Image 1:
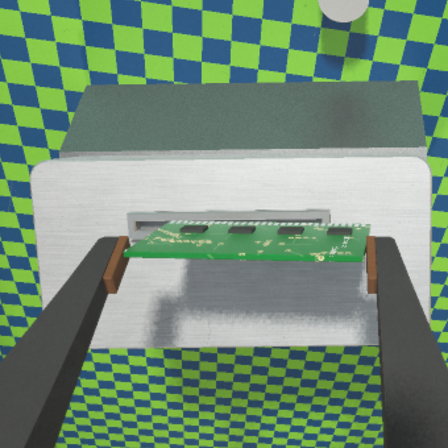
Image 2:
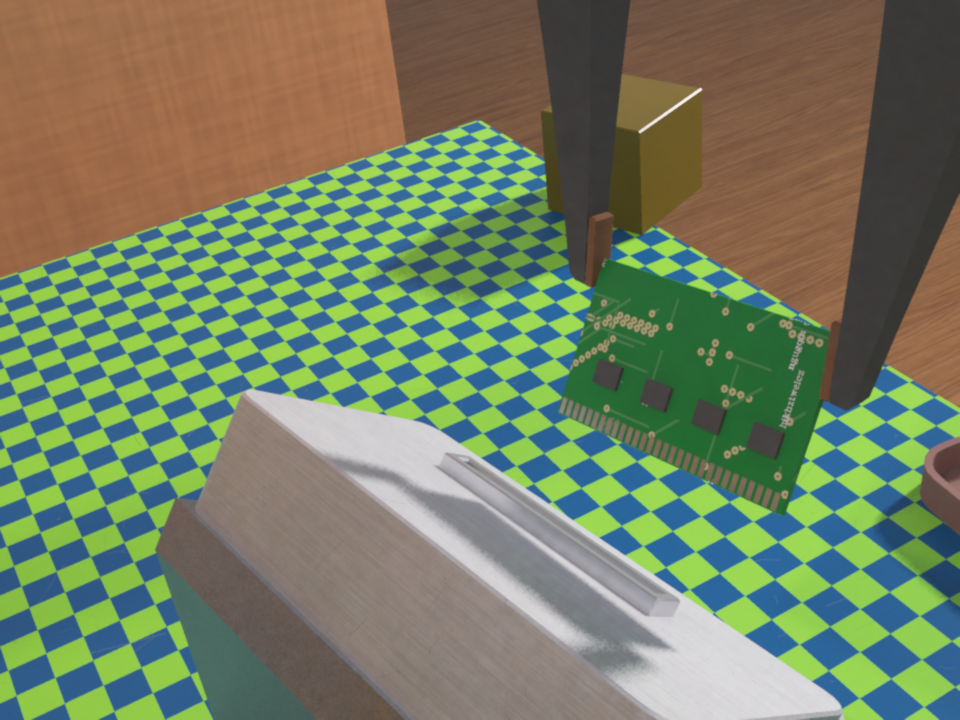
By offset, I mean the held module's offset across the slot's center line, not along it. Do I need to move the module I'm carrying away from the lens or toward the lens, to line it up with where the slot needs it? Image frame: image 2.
I need to move it away from the lens.
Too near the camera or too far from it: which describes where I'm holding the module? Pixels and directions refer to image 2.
Too near the camera.
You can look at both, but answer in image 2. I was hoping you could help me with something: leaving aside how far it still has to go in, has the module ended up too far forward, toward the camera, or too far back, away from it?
forward
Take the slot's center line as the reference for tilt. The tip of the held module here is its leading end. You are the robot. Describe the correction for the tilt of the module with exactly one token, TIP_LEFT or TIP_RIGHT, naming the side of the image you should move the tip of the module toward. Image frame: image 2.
TIP_LEFT
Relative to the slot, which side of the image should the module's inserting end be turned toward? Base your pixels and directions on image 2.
Left
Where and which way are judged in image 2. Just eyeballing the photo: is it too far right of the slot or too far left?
It's too far right.
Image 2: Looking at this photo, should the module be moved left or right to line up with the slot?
It should be moved left.
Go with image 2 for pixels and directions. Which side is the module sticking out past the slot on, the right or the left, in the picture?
right
